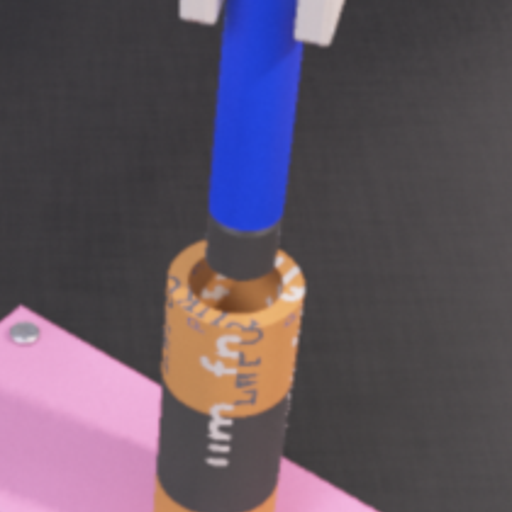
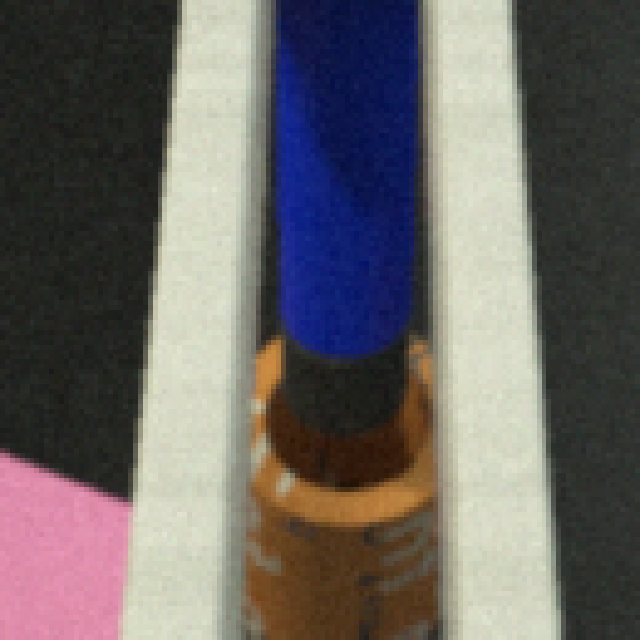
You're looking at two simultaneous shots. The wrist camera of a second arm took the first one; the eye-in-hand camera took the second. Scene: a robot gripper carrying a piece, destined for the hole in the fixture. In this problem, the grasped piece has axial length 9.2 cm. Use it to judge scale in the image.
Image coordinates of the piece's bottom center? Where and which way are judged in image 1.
(240, 262)
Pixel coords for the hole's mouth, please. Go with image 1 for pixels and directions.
(236, 281)
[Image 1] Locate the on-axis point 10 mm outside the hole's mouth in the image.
(241, 222)
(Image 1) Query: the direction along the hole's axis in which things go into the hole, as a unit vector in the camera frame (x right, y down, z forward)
[-0.08, 0.75, 0.65]
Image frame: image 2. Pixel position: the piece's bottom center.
(345, 391)
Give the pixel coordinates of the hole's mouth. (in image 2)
(348, 417)
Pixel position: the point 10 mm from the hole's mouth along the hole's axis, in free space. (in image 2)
(349, 322)
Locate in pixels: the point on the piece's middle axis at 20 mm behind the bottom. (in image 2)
(346, 191)
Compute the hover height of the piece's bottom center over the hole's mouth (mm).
3.1
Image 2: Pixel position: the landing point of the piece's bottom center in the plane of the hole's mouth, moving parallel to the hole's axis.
(344, 420)
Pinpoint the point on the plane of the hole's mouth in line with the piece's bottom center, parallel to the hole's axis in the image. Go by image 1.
(238, 280)
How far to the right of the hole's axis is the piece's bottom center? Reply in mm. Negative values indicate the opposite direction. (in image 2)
-0.2
